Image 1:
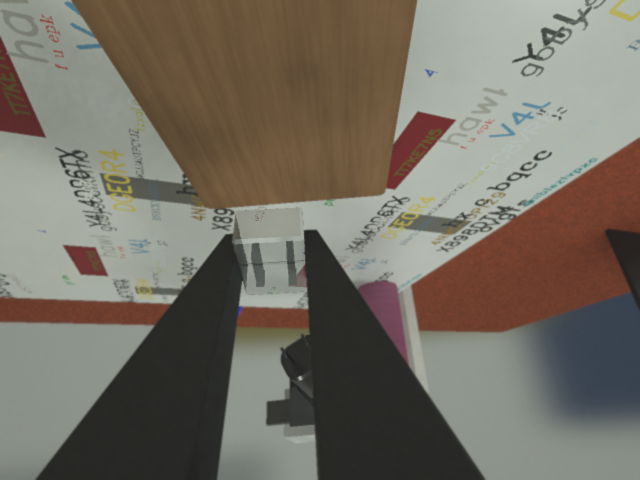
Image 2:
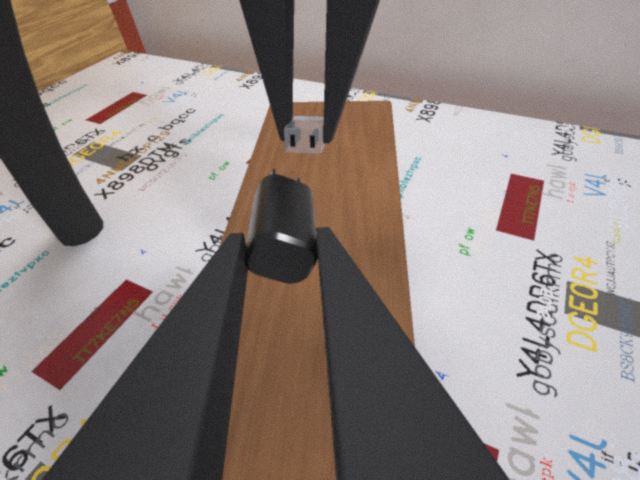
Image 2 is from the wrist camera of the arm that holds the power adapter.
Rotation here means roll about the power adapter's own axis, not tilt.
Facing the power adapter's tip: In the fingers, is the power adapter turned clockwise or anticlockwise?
Anticlockwise
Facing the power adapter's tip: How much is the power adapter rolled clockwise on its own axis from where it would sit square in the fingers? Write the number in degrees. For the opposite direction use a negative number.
-27
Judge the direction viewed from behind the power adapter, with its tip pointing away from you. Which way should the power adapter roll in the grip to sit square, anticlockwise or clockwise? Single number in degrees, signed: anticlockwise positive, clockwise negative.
27
